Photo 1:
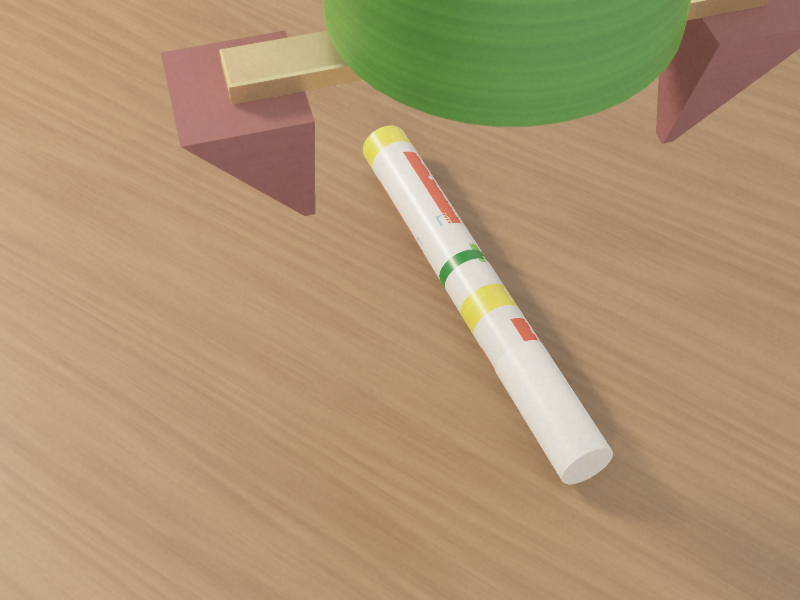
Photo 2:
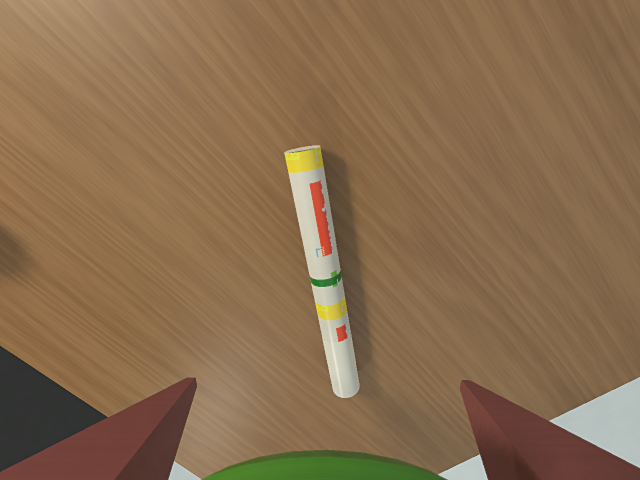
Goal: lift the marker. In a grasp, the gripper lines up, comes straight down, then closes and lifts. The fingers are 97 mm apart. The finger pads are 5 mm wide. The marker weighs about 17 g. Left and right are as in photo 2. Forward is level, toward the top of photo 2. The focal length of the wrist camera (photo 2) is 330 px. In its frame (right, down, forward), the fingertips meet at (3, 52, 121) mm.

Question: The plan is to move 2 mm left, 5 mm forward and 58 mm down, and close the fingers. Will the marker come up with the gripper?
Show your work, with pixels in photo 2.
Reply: Open fingertips: (230, 288) and (416, 288)
Their height above the table: 8 mm
Way in: clear.
The fingers overlap it by 8 mm from their tips.
Width at the pads: 16 mm
Once gripped, the pads press on it about 10° from head-on.
Weight: about 17 g
Center of mass: (327, 286), 1 mm horizontally from the middle of where it's gripped
The pads can hold that.
Answer: Yes.

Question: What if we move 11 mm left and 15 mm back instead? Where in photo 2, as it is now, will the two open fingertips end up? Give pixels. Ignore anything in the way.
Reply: (173, 409) and (425, 412)
